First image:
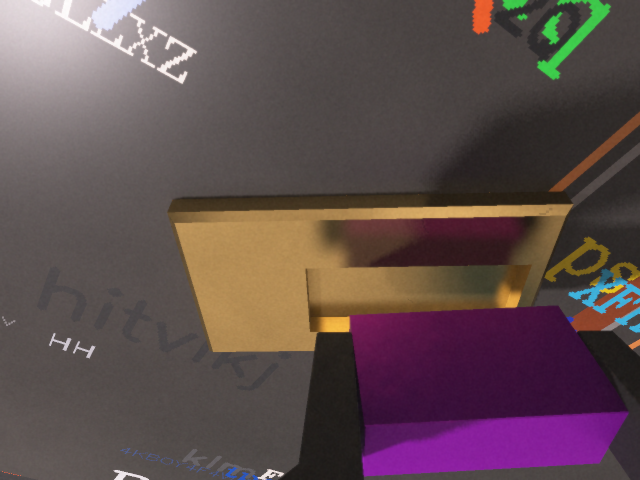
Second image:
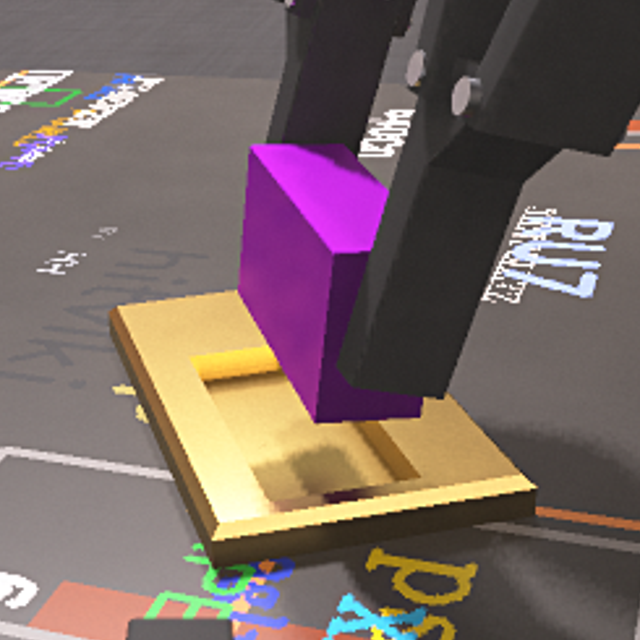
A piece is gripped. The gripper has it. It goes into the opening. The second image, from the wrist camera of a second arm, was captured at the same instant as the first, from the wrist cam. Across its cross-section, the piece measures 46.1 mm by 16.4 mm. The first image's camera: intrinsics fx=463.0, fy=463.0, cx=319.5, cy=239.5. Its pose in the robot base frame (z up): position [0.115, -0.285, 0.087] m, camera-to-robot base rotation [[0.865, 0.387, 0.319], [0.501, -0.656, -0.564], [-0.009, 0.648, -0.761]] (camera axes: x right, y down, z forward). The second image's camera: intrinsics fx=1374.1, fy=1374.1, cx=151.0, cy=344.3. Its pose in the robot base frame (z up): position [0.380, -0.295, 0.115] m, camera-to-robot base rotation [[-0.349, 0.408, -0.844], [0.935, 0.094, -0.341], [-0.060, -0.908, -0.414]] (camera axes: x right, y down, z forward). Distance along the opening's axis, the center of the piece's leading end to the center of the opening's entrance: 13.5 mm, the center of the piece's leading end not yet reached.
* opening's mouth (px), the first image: (412, 300)
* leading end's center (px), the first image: (448, 335)
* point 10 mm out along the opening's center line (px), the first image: (418, 332)
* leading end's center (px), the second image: (321, 351)
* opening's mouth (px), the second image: (294, 411)
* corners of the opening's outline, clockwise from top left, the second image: (188, 357), (314, 339), (422, 477), (268, 502)
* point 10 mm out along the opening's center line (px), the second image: (293, 358)
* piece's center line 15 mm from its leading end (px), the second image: (331, 265)
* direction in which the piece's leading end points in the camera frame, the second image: [-0.05, 0.89, 0.45]
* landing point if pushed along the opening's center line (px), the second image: (322, 424)
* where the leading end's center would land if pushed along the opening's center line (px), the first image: (438, 292)
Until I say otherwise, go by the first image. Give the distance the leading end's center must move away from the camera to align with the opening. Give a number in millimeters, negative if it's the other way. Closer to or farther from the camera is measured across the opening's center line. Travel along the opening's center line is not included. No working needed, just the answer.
+1.4
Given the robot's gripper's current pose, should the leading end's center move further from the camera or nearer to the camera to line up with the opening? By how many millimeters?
1.4 mm further
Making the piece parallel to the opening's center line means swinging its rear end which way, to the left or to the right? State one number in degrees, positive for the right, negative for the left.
-4
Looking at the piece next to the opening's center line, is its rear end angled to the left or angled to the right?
right
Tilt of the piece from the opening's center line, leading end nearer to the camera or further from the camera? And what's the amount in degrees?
5° further
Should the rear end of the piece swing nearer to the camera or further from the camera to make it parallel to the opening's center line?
further
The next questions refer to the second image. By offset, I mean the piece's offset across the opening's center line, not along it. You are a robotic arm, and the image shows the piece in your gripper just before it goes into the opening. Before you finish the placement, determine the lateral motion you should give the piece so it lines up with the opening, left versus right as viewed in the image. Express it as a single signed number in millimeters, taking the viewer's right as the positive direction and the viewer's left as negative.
-4.6 mm
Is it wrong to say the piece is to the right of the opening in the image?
No
